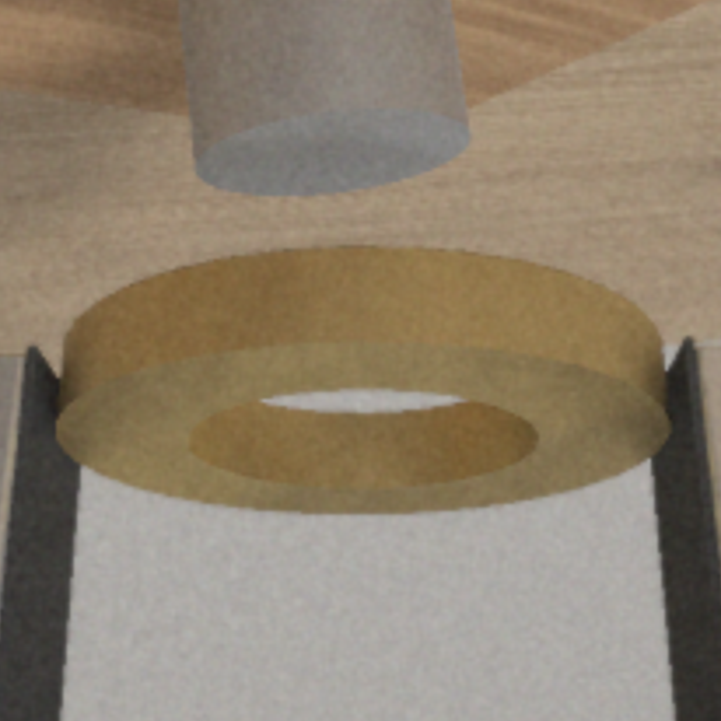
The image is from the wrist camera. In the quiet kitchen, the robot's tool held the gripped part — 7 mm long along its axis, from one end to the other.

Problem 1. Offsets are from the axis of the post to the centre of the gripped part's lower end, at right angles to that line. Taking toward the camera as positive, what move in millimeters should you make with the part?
7 mm
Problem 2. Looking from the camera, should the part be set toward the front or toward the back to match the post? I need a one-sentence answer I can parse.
It should be set toward the front.
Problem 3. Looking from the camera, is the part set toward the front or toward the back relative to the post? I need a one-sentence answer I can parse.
It is set toward the back.
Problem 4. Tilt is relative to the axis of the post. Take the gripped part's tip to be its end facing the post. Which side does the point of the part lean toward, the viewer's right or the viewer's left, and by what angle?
The viewer's right, 7°
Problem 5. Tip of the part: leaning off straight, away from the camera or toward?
Away
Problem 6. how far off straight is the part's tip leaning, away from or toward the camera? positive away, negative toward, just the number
+10°
